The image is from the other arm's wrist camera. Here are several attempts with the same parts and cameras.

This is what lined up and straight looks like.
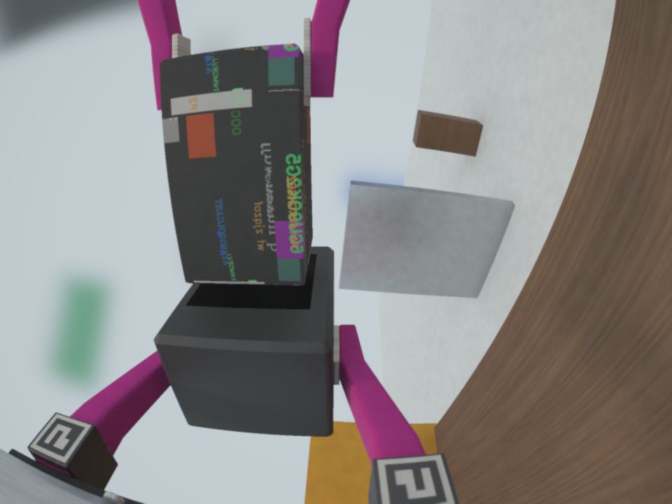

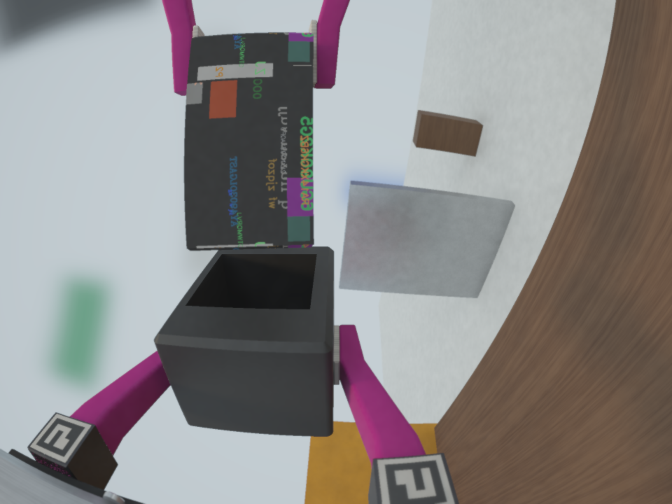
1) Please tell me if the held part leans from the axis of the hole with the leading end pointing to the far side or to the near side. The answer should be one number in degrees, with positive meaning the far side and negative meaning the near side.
-15
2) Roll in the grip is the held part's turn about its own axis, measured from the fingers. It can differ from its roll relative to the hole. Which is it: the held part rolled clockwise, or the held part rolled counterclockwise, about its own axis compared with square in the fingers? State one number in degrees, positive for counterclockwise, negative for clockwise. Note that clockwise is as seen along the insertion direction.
0
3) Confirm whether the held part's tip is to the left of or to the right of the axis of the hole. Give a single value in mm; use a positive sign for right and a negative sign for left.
+0.3
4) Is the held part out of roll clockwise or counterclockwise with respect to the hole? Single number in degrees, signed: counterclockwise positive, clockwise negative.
+9

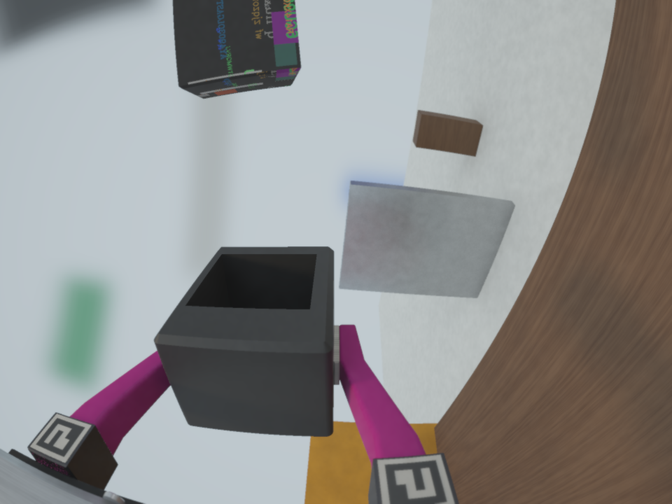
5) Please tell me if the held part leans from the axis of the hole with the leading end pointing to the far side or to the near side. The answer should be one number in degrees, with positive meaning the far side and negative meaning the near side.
-3
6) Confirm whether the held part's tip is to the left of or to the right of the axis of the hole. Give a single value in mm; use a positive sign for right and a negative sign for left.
-0.3
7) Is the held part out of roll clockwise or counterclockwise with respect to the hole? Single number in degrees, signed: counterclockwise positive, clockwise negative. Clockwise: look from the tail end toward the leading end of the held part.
+11

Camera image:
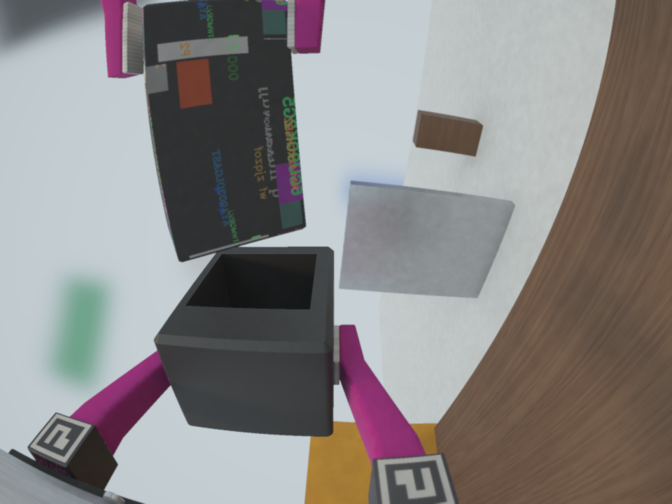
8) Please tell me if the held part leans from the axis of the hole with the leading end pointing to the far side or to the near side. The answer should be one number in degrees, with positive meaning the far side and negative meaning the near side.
-1
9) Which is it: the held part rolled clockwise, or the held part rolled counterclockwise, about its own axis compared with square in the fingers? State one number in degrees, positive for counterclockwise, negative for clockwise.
+32
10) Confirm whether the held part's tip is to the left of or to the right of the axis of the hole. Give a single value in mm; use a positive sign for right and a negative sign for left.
-8.4
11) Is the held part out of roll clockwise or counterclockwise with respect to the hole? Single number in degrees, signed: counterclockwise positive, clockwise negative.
+32

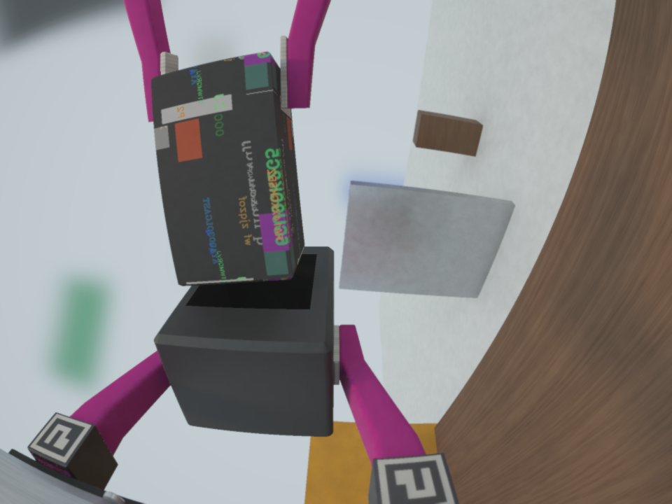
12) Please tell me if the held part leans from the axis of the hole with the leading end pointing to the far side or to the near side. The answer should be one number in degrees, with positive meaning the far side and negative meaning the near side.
-9
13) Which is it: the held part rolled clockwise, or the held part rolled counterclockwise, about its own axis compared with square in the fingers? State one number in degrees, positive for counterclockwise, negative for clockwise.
0
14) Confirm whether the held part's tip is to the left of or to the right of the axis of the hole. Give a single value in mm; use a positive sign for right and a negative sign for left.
-3.2
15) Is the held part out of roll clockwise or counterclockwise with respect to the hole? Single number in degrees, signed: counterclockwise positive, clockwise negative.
0

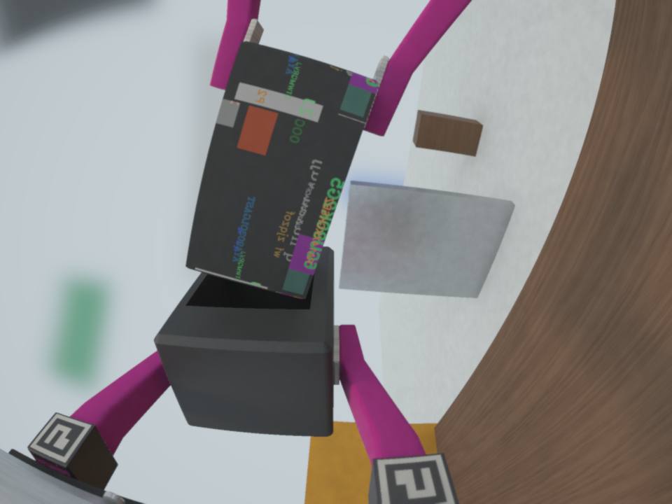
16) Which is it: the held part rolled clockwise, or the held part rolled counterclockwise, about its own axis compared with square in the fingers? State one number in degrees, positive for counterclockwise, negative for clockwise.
+5
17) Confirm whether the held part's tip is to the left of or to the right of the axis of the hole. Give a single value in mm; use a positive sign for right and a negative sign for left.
-1.3
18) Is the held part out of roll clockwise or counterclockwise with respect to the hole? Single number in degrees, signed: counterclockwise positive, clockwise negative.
+5
